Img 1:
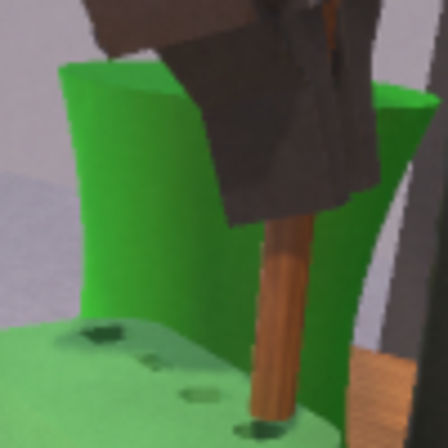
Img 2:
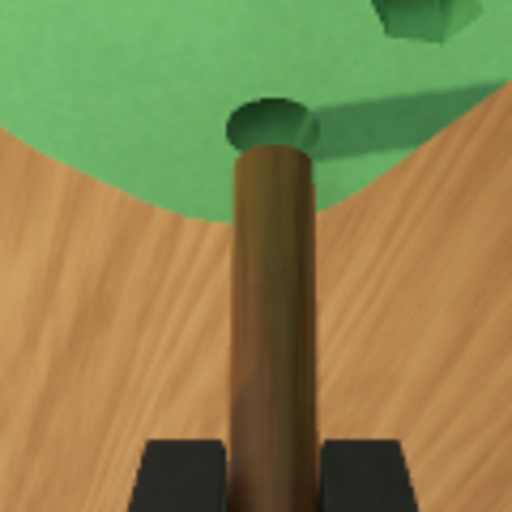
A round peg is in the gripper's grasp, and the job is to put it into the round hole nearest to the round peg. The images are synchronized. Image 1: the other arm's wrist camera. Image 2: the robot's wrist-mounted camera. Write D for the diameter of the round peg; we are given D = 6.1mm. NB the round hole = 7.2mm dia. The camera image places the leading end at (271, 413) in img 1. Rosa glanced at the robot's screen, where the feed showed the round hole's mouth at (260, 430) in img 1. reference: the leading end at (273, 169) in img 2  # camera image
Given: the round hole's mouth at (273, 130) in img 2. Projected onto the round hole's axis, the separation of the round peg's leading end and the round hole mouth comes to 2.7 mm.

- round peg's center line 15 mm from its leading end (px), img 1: (282, 301)
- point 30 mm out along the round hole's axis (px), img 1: (272, 201)
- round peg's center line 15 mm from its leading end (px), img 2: (273, 340)
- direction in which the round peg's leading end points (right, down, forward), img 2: [0.00, -0.87, 0.49]
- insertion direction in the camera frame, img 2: [0.00, -0.85, 0.53]
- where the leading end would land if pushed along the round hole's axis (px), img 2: (273, 142)
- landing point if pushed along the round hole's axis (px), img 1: (270, 432)
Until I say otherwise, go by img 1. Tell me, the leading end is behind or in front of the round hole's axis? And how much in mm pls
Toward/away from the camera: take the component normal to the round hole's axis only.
0.5 mm in front
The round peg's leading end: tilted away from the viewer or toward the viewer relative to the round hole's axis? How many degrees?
1° away
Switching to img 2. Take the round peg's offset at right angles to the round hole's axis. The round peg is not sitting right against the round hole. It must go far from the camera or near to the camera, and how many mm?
Near to the camera, by 1.4 mm.
